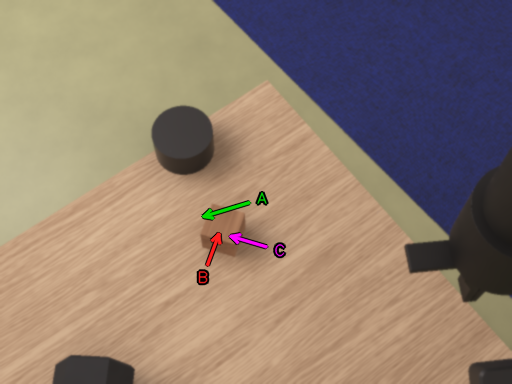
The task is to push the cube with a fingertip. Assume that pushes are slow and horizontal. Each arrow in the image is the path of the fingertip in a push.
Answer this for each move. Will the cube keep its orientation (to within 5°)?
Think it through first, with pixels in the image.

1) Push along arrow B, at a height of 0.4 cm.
Center of mass: (223, 230)
Path: (207, 264) to (218, 234)
Looking along the push, its line passes 0.5 cm left of the center of mass.
Pushing on the left turns it clockwise.
Answer: No
